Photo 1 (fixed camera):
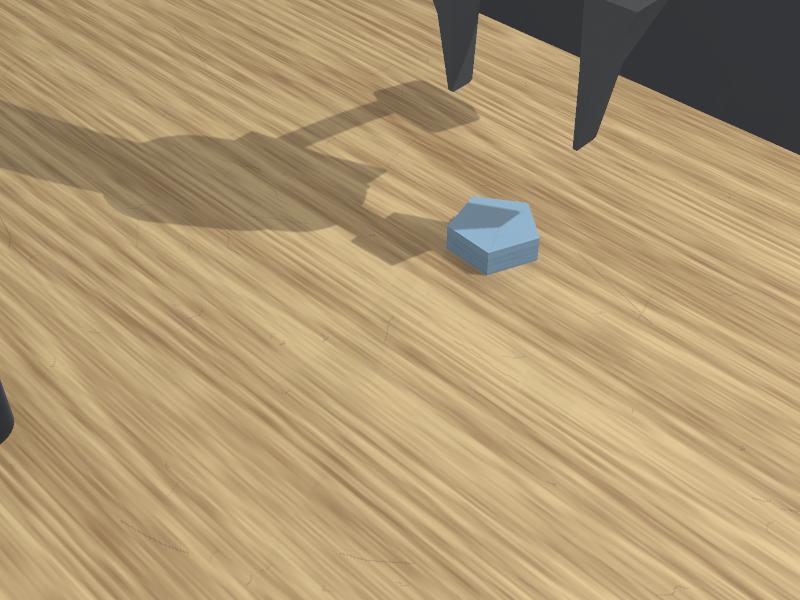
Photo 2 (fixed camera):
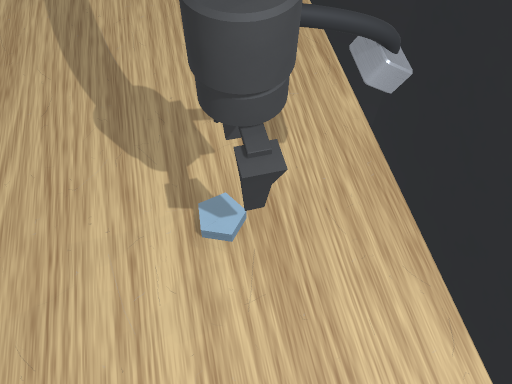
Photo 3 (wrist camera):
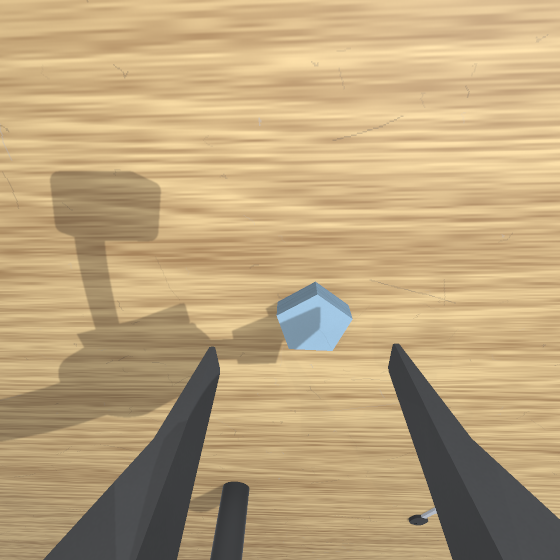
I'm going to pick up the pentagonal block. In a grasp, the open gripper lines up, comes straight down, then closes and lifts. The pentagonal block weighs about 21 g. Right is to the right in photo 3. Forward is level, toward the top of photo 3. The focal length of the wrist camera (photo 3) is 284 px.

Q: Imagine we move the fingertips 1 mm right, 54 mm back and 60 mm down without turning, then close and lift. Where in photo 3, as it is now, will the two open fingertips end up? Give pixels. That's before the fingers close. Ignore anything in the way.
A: (245, 349) and (352, 347)

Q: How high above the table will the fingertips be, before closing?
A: 6 mm

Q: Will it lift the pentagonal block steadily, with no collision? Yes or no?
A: No

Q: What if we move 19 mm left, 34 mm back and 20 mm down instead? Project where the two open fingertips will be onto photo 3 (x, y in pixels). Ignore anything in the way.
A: (199, 374) and (334, 372)

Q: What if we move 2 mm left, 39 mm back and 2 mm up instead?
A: (220, 413) and (371, 413)
